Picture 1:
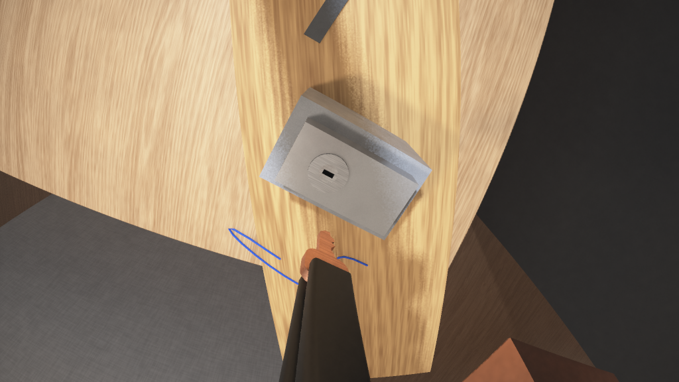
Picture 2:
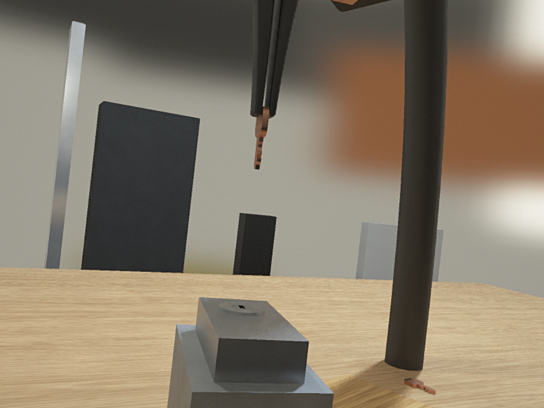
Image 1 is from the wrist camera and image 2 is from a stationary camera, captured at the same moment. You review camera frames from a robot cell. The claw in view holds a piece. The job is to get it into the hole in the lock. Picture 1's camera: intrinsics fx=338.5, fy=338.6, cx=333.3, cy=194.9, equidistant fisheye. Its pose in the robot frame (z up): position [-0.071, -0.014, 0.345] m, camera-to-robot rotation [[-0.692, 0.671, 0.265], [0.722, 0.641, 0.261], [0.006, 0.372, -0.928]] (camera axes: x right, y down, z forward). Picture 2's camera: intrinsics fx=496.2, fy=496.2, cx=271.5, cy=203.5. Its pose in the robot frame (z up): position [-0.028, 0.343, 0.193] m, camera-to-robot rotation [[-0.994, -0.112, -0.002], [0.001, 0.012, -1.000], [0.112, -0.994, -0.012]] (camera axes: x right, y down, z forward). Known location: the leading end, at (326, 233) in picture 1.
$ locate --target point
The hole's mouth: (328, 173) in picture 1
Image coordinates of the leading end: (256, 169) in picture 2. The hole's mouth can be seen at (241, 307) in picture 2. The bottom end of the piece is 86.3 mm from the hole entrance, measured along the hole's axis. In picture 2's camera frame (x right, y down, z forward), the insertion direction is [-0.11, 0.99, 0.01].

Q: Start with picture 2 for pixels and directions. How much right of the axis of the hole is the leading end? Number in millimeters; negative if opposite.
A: -0.2
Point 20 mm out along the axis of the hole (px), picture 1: (327, 183)
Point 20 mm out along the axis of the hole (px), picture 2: (245, 275)
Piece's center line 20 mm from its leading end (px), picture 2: (260, 137)
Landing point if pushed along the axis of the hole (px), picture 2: (241, 307)
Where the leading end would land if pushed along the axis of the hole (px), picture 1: (328, 174)
